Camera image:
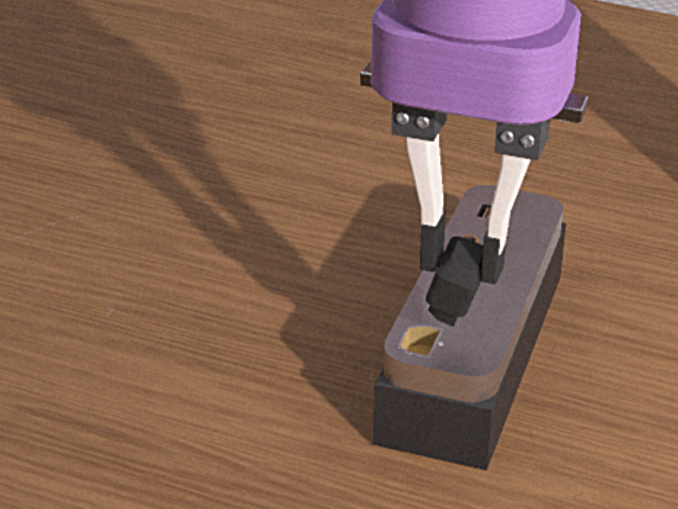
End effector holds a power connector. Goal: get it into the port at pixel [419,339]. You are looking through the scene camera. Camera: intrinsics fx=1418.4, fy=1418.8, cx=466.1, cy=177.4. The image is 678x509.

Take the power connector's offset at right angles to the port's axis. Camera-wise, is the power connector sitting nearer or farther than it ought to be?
farther
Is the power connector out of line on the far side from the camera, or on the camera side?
On the far side from the camera, 3.2 mm.
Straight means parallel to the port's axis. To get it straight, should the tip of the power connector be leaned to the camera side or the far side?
Lean it 18° to the camera side.
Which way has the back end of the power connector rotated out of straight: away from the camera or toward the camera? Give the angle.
Toward the camera, 18°
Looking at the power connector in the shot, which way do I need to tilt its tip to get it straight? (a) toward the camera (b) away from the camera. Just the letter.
a
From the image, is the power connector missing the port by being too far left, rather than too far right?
No
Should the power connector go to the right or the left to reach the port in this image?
The left
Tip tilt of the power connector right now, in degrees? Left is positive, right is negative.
+12°
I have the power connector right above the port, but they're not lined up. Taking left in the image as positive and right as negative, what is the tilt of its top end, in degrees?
-12°
